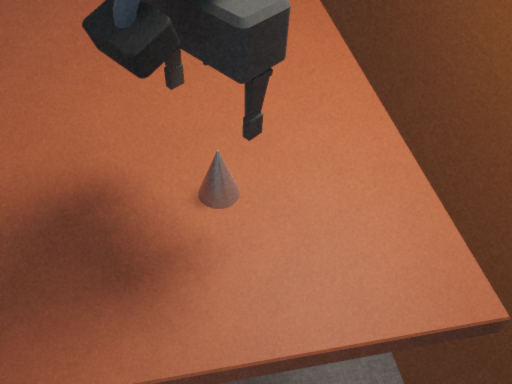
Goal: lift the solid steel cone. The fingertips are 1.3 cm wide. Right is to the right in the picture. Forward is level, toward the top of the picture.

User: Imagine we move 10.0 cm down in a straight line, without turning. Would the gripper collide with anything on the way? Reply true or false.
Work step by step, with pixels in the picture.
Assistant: Path of the gripper's tip: [211, 108] to [214, 185]
Height above the table: 11.7 cm to 1.6 cm
Nothing is in the way.
Answer: false
